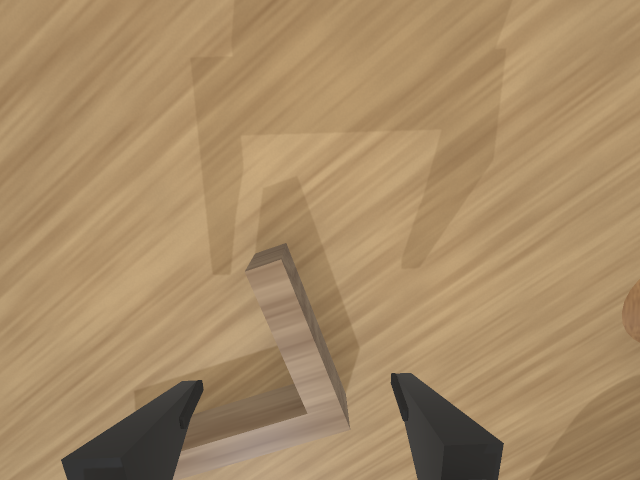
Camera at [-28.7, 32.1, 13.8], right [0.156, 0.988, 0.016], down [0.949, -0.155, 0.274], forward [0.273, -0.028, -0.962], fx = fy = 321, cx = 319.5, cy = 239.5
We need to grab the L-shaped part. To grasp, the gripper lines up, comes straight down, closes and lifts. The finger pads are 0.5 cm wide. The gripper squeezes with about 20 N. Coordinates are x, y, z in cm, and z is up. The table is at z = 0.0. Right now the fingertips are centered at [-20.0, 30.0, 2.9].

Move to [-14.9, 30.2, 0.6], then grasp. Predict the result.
A finger hits the L-shaped part on the way in.
